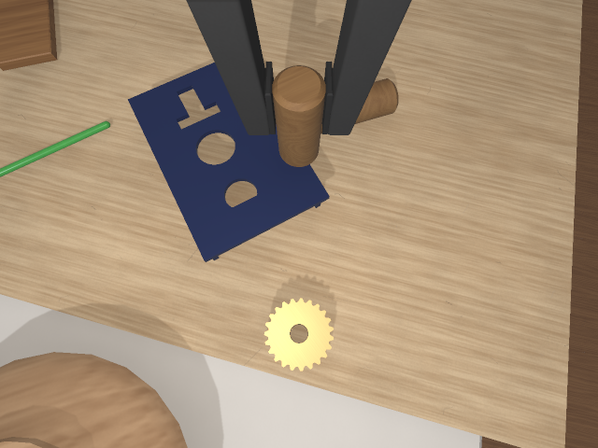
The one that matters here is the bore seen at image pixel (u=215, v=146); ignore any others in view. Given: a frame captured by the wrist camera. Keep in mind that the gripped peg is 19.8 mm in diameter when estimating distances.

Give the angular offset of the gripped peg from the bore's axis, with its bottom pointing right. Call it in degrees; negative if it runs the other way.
0

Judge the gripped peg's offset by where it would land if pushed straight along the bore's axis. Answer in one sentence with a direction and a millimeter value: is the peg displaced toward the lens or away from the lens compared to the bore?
It is displaced 15.3 mm toward the lens.

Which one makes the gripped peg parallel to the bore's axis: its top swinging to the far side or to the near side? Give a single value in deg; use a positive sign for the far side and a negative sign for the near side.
2

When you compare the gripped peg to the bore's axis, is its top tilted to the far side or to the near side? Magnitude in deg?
2° to the near side

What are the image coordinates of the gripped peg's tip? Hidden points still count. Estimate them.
(299, 150)

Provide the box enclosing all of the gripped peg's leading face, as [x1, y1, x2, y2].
[283, 136, 314, 164]

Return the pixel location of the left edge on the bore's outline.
(196, 150)

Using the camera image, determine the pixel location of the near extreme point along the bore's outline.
(218, 164)

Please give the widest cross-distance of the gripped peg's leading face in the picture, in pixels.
31

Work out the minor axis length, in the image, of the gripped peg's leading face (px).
28

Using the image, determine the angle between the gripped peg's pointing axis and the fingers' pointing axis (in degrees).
2

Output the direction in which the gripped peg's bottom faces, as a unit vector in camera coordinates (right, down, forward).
[0.00, 0.27, 0.96]

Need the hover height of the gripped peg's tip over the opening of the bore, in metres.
0.0059

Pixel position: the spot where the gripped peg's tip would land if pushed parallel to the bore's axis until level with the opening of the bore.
(299, 156)

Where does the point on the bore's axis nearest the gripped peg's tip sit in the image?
(212, 140)
